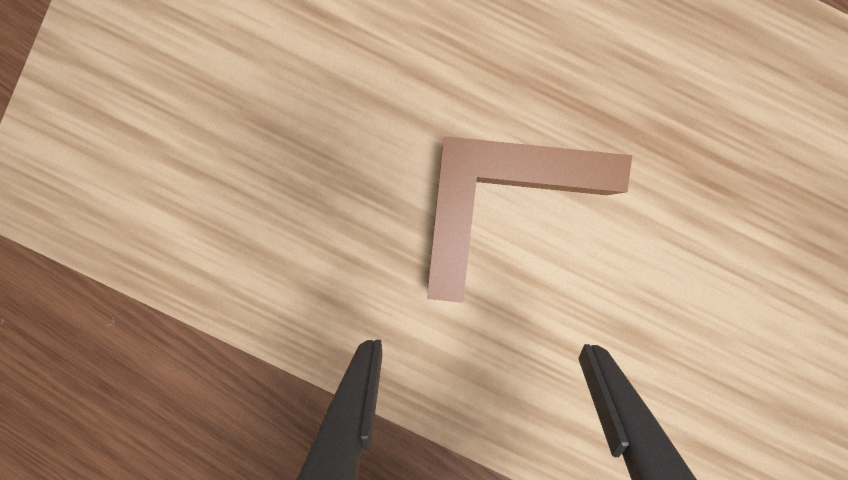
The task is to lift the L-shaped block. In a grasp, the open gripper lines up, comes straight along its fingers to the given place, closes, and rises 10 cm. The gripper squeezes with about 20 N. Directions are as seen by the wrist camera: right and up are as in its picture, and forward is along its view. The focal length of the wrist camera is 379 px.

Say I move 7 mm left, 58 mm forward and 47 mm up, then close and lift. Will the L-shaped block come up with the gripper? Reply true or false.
true

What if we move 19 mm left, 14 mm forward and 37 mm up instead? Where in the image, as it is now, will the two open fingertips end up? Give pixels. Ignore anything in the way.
(323, 211) and (497, 214)

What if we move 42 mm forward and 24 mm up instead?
(394, 252) and (534, 254)

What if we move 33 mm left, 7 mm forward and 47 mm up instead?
(269, 177) and (454, 180)

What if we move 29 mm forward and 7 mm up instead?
(391, 302) and (545, 305)

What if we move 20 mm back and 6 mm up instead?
(372, 344) and (617, 349)

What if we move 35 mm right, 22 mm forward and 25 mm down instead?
(497, 404) and (660, 408)

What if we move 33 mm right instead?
(504, 346) and (703, 350)
